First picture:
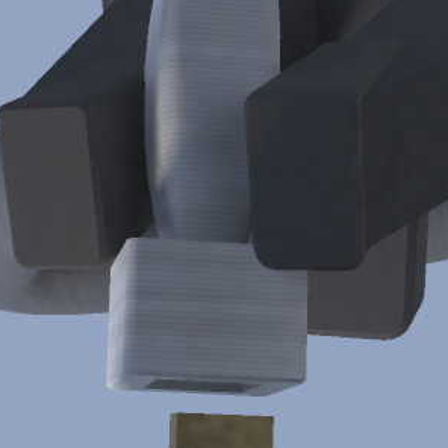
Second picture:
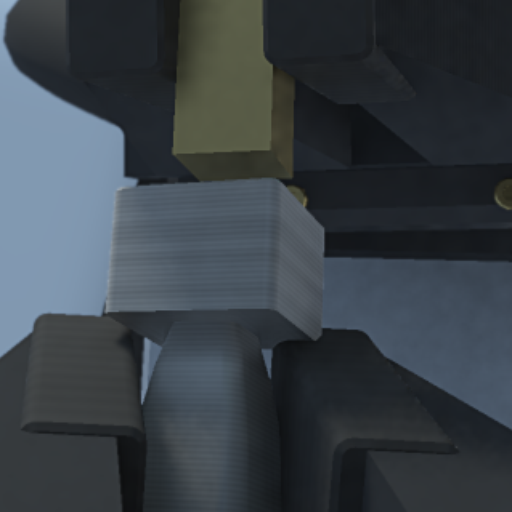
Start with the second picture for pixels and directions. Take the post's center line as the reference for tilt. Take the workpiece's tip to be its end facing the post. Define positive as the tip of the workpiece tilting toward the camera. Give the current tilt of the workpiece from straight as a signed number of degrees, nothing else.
-3
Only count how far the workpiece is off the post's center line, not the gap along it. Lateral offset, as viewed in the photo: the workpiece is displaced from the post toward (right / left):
Left
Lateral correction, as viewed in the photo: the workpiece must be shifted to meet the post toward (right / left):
Right
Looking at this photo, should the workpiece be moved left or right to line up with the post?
It should be moved right.
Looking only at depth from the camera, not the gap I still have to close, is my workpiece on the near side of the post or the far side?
It's on the far side.
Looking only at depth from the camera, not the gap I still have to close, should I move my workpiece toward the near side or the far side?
Toward the near side.
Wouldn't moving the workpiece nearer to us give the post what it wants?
Yes
